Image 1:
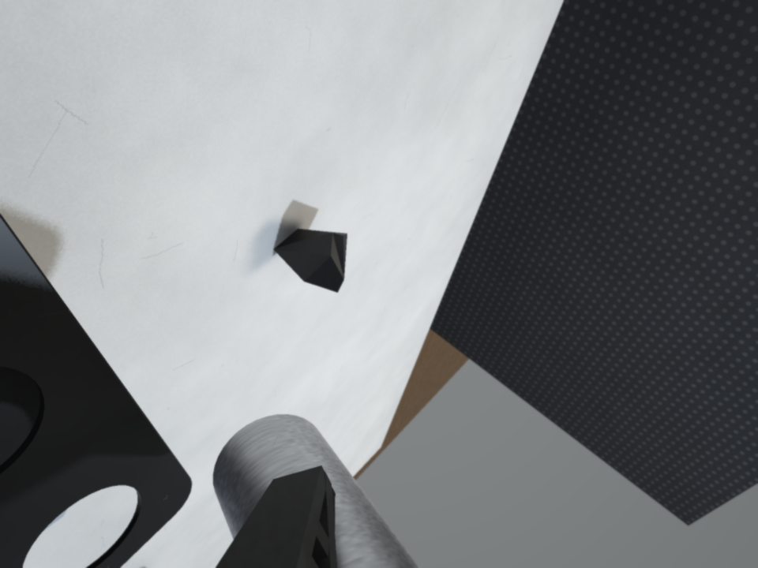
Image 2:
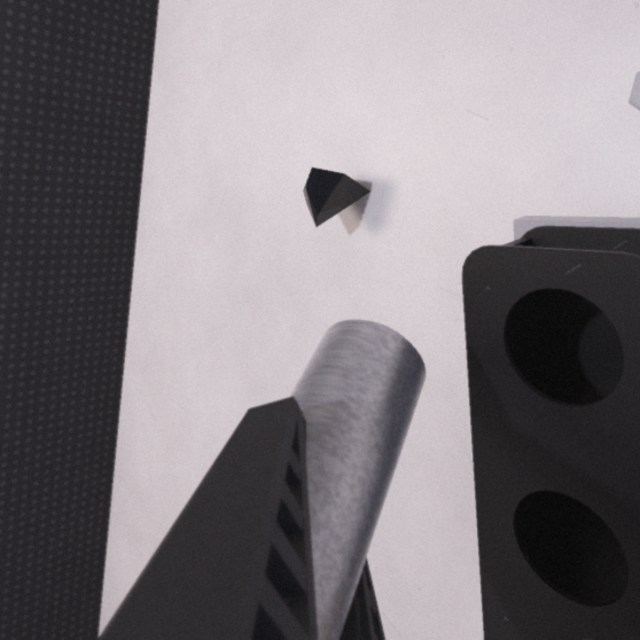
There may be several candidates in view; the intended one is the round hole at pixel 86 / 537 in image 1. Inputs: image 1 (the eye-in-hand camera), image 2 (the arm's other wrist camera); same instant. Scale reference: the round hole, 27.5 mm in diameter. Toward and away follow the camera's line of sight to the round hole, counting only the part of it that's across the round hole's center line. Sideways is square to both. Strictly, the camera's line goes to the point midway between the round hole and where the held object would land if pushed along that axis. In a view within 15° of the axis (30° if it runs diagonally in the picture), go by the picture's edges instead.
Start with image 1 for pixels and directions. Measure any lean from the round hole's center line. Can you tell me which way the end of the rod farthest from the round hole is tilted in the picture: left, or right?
Left

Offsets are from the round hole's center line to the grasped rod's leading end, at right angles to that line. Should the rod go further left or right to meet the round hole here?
left

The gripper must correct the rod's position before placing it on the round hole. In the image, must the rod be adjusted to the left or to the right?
To the left

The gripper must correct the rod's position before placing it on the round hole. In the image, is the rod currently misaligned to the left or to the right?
To the right

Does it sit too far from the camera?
No.

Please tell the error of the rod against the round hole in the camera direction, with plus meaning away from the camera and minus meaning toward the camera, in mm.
-1.1 mm

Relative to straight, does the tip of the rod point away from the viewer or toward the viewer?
away

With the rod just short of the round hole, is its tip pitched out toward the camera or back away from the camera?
Back away from the camera

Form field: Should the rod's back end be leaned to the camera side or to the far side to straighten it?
The back end should be leaned 26.4° to the far side.
